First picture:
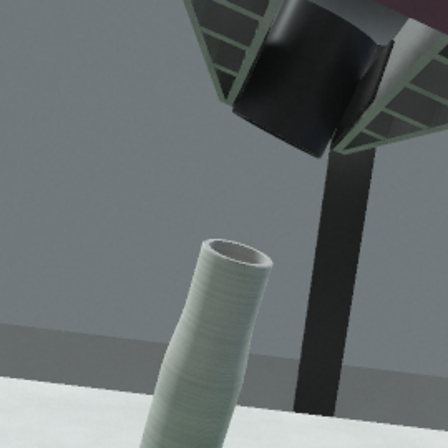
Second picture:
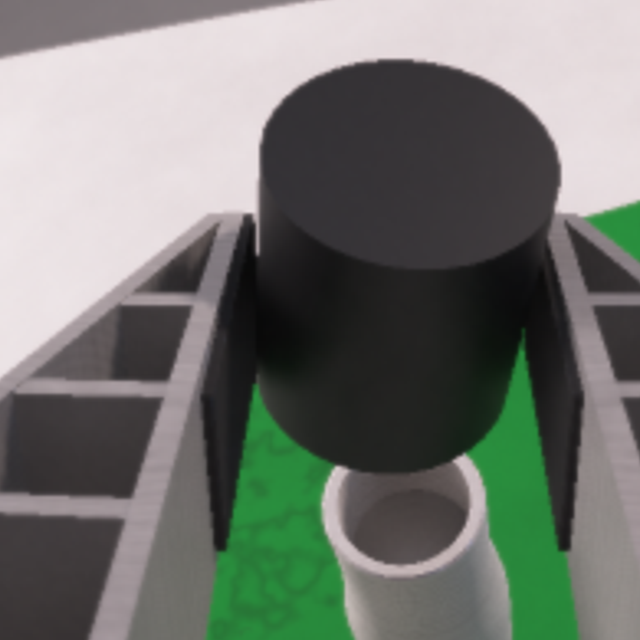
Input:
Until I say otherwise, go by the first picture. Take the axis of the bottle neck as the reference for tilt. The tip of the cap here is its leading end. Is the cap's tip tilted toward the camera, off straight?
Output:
Yes.

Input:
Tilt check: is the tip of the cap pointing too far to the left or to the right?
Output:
left

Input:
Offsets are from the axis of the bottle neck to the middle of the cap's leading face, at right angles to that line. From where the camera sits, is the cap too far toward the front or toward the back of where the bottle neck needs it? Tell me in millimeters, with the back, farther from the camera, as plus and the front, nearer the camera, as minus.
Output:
+1 mm

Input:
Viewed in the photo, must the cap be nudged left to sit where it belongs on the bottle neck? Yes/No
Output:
Yes

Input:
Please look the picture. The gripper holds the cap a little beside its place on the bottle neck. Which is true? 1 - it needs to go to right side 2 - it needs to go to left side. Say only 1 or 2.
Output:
2
